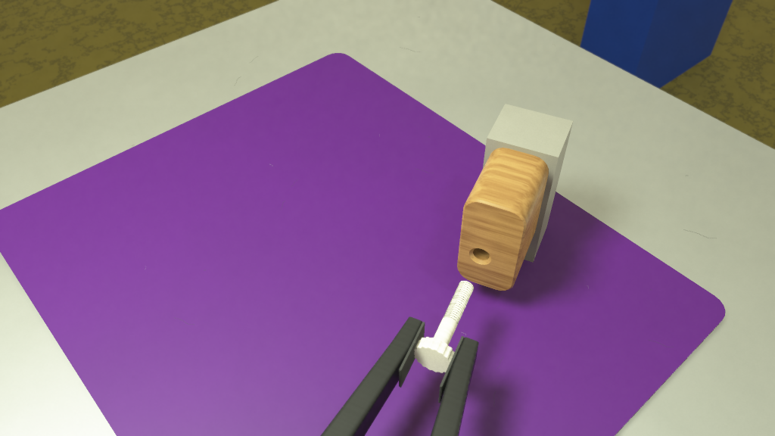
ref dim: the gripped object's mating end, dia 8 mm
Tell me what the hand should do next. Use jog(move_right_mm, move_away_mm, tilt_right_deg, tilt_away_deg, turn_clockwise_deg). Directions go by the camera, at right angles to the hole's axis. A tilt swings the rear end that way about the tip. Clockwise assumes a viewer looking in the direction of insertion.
jog(0.0, 0.0, 0, 0, 0)
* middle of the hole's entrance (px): (480, 256)
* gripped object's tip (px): (466, 285)
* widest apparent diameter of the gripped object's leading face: 15 px
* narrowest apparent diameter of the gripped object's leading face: 9 px
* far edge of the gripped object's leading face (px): (464, 289)
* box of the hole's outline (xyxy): [472, 250, 488, 262]
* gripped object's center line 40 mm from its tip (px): (437, 347)
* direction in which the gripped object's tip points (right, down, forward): [0.41, -0.67, 0.62]
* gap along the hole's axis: 21.2 mm
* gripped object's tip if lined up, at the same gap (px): (466, 285)
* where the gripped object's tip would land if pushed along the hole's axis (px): (480, 256)
